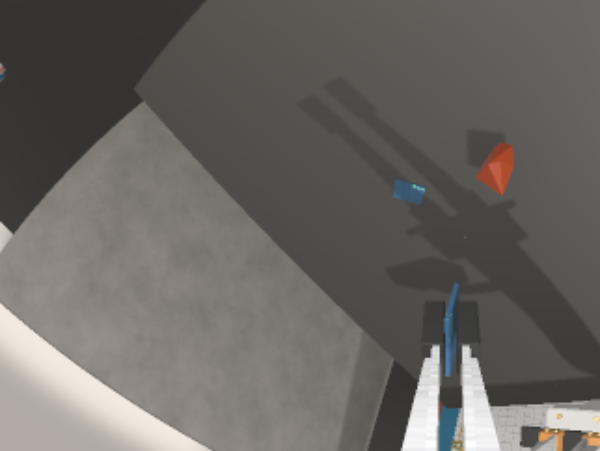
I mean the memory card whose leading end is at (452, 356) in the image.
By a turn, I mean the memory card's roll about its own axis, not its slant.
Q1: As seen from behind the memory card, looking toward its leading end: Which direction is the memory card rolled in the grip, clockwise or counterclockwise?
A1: Clockwise
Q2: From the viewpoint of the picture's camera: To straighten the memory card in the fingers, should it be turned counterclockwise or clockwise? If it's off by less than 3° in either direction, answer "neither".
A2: Counterclockwise
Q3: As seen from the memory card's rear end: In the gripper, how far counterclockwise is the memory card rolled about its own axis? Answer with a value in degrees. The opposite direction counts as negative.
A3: -10
